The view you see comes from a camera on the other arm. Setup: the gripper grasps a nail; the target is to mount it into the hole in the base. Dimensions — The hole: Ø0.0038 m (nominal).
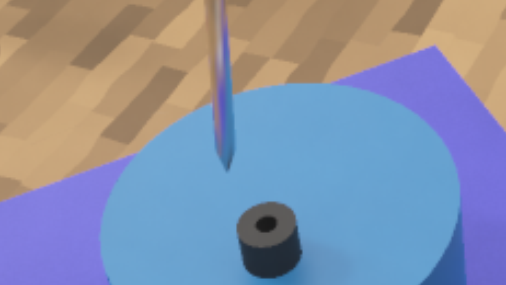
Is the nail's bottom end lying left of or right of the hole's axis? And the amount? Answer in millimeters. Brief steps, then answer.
Tip at (227,170), hole at (266,224)
Gap along the axis ≈ 11.8 mm
Pushed straight in, it lands at (237,220)
Its miss has a component of 27.8 px left
Scale that way ≈ 5.88 px/mm
Offset = 27.8 / 5.88 = 4.7 mm
Answer: 4.7 mm left
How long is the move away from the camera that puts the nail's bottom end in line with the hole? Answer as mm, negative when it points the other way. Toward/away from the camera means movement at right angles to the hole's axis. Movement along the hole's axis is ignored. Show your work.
Tip at (227,170), hole at (266,224)
Gap along the axis ≈ 11.8 mm
Pushed straight in, it lands at (237,220)
Its miss has a component of 10.5 px away from the camera
Scale that way ≈ 4.22 px/mm
Offset = 10.5 / 4.22 = 2.5 mm
Answer: -2.5
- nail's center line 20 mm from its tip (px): (220,79)
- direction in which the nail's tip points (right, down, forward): [-0.03, 0.85, 0.52]
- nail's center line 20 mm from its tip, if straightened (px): (208,79)
